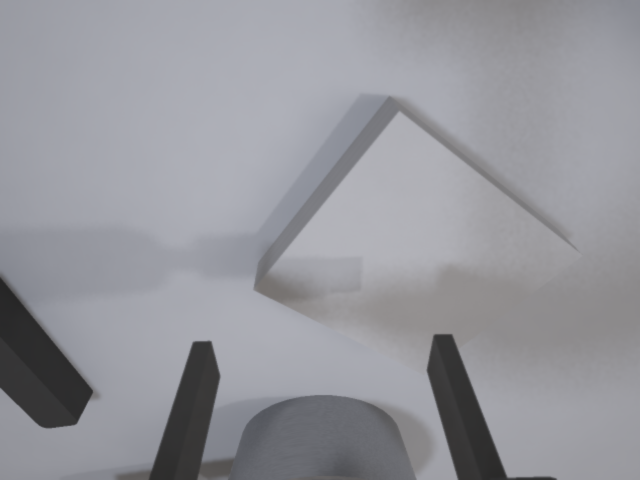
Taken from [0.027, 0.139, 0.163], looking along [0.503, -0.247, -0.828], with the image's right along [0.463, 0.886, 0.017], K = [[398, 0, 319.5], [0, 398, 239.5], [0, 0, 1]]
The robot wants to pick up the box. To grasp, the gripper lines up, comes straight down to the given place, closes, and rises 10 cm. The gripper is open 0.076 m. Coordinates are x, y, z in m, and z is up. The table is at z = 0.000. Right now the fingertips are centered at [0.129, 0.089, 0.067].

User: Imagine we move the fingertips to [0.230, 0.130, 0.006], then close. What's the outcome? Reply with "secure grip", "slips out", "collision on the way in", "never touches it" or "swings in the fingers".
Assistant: collision on the way in

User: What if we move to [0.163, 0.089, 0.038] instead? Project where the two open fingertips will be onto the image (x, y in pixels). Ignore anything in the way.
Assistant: [273, 349] and [437, 344]

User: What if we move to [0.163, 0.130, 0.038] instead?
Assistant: [354, 319] and [528, 314]

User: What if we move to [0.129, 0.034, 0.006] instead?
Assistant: [153, 295] and [299, 291]

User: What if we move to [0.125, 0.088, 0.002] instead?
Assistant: [237, 244] and [392, 240]

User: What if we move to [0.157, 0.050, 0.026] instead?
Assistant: [202, 348] and [353, 344]

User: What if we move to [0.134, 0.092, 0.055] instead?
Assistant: [238, 335] and [433, 329]

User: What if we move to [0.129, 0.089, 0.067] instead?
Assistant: [217, 357] and [429, 351]

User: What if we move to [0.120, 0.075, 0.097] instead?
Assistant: [142, 435] and [400, 427]
